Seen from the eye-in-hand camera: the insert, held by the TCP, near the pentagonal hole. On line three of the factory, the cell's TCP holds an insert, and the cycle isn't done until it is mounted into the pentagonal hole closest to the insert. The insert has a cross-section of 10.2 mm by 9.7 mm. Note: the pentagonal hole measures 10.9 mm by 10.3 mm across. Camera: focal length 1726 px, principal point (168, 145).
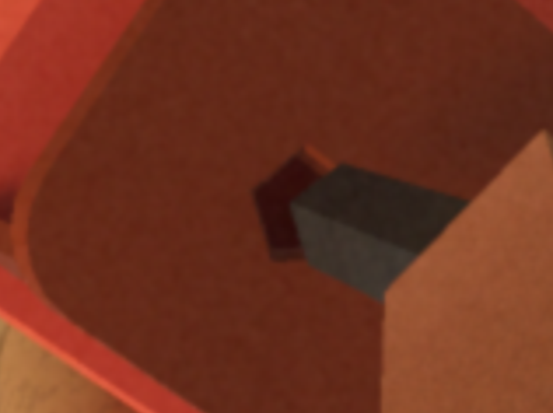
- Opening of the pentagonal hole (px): (306, 208)
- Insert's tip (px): (340, 218)
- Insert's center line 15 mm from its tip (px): (396, 240)
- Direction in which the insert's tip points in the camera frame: [-0.22, -0.09, 0.97]
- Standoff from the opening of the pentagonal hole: 7.6 mm
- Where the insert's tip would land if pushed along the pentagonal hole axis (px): (305, 210)
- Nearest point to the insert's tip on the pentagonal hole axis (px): (341, 216)

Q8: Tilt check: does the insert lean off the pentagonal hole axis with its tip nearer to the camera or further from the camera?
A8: Further

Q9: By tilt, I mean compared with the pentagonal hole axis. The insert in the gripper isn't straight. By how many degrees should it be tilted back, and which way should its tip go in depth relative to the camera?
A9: 8.4°, tip toward the camera

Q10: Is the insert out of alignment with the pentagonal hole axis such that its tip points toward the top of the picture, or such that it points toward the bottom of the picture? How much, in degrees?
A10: 3.0 degrees up
